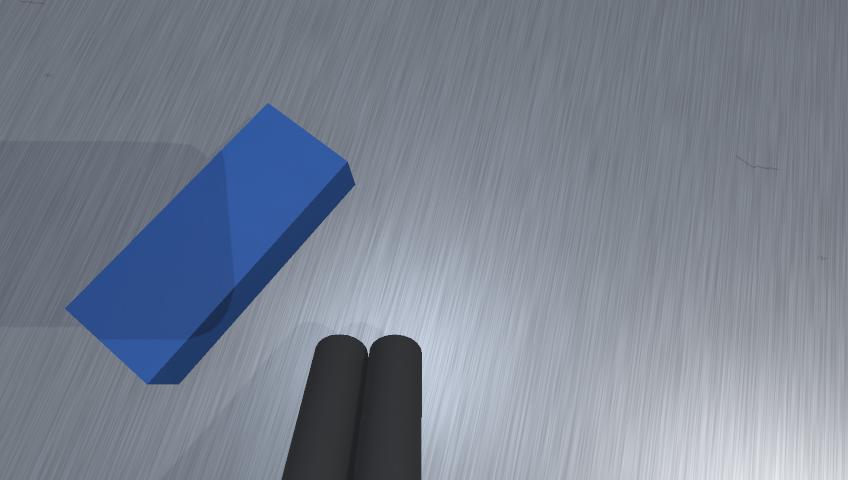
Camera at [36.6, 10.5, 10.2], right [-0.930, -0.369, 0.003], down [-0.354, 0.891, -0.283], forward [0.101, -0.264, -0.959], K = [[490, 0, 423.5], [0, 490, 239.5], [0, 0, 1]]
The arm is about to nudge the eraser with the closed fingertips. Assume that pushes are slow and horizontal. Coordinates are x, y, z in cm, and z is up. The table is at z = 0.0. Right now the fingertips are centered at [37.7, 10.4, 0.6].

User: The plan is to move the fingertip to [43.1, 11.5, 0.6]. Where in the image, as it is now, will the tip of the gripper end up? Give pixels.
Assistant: [93, 307]

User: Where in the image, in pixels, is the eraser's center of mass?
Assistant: [224, 240]

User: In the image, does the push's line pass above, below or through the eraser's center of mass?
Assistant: Below it

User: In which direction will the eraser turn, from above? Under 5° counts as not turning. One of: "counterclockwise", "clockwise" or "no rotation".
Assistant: clockwise

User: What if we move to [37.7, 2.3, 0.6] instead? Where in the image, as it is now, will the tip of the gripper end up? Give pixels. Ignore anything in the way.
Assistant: [507, 29]

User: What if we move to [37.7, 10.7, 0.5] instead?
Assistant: [363, 376]
